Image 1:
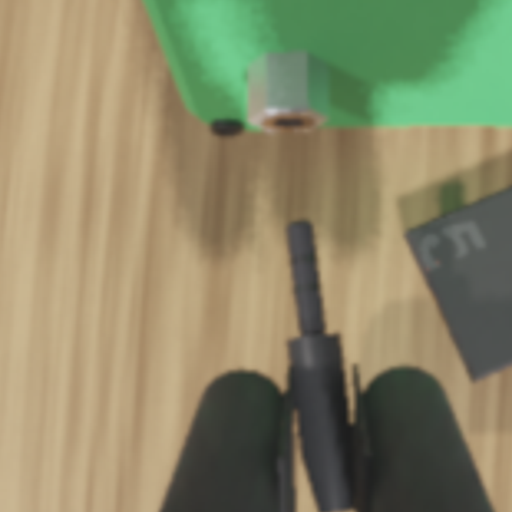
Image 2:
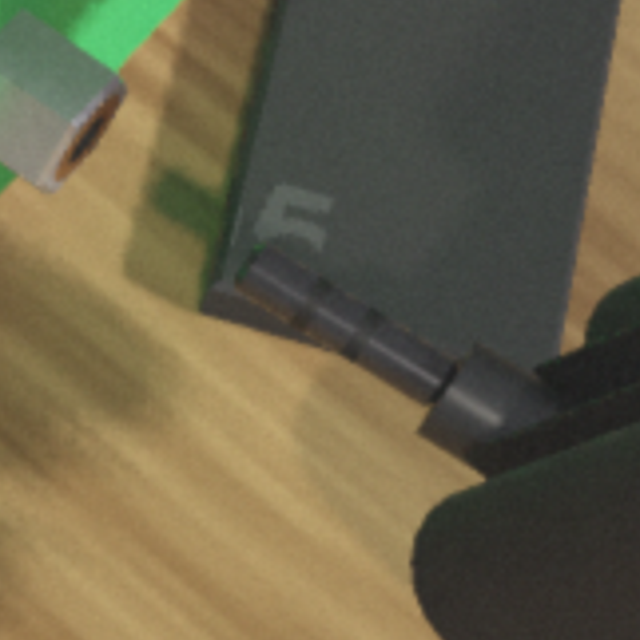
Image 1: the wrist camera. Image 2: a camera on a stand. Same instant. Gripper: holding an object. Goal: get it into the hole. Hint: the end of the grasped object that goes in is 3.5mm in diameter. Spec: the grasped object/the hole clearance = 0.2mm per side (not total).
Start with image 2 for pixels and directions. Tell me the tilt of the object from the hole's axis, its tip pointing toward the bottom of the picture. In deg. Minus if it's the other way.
3

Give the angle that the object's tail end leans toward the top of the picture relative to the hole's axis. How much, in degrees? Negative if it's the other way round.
3

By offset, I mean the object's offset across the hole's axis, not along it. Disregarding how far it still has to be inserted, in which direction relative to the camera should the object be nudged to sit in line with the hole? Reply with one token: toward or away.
toward

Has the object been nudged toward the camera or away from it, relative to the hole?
Away from it

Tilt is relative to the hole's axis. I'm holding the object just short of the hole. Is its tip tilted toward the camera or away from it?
Toward the camera.

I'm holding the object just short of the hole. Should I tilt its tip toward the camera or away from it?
Away from the camera.
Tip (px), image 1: [298, 222]
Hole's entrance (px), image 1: [288, 122]
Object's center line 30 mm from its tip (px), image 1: [330, 469]
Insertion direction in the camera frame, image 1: [-0.02, -1.00, -0.01]
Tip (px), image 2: [244, 262]
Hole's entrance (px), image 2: [86, 138]
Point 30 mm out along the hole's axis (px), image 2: [503, 428]
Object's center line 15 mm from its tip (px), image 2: [460, 396]
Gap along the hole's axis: 12 mm
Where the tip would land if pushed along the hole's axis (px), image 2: [86, 152]
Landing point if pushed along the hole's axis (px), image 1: [296, 129]

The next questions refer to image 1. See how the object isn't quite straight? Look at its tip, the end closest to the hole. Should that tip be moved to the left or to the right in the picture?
Right

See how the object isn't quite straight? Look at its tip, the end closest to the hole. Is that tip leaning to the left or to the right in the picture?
Left

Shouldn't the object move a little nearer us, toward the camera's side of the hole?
Yes

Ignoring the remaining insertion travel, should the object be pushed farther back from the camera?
No.
